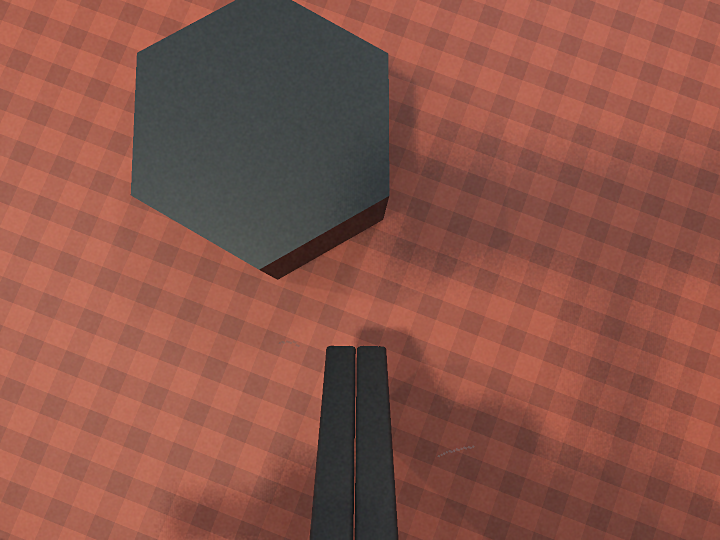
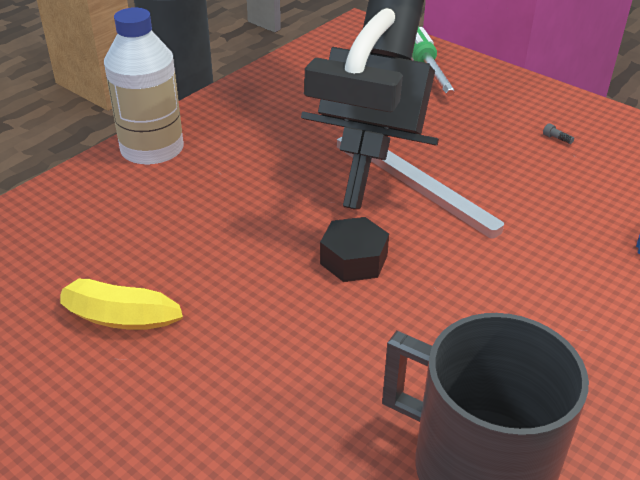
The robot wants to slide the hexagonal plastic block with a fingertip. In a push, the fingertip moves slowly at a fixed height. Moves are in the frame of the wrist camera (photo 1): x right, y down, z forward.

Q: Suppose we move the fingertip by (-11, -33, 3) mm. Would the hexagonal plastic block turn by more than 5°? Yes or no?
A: No

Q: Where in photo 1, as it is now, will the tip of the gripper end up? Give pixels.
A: (302, 219)
